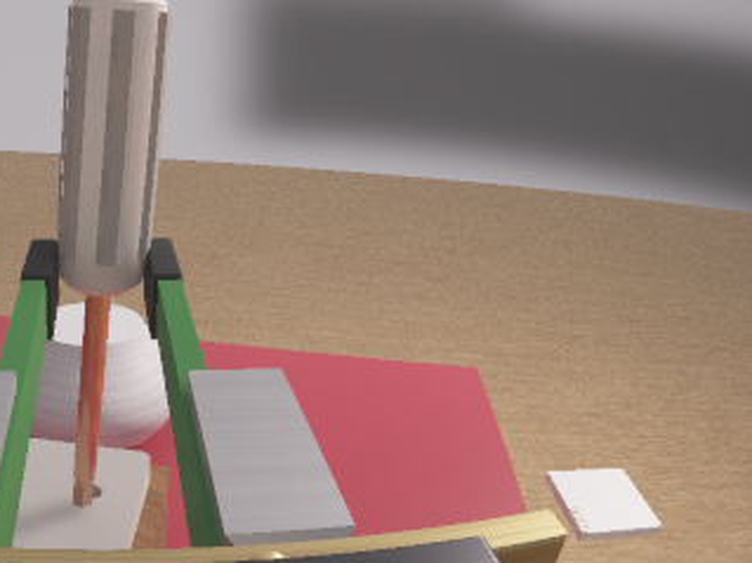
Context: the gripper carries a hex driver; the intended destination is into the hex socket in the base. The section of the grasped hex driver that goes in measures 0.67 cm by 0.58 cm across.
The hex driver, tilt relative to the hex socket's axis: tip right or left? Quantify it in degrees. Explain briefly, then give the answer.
Tip at (82, 501)
50 mm back along its center line: (93, 362)
If it were straight, that would be at (80, 357)
The difference has a component of 13.2 px right
At about 3.68 px/mm, that's 13.2 / 3.68 = 3.6 mm
Its top leans asin(3.6 / 50) = 4° that way, so its tip points left
Final answer: Left, 4 degrees
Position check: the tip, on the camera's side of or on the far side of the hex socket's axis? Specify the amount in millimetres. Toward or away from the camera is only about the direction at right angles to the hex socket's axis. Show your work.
Tip at (82, 501), hex socket at (90, 491)
Gap along the axis ≈ 1.4 mm
Pushed straight in, it lands at (82, 504)
Its miss has a component of 13.2 px towards the camera
Scale that way ≈ 1.94 px/mm
Offset = 13.2 / 1.94 = 6.8 mm
Final answer: Camera's side, 6.8 mm
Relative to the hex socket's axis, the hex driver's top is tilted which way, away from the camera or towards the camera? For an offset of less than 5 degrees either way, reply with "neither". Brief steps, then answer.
Tip at (82, 501)
50 mm back along its center line: (93, 362)
If it were straight, that would be at (80, 357)
The difference has a component of 4.7 px towards the camera
At about 1.65 px/mm, that's 4.7 / 1.65 = 2.8 mm
Its top leans asin(2.8 / 50) = 3° that way, so its tip points away from the camera
Final answer: neither
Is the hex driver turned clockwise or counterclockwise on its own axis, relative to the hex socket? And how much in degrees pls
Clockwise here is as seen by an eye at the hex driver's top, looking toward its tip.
Unclear from this view: probably between 21 degrees clockwise and 23 degrees counterclockwise. I'd look again from closer, or from another side.
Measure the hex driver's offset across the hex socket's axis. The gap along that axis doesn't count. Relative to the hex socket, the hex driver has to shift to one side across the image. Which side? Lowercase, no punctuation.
right
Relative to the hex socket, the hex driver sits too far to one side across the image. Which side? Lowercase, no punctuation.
left
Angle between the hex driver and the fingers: 87 degrees
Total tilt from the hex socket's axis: 5 degrees
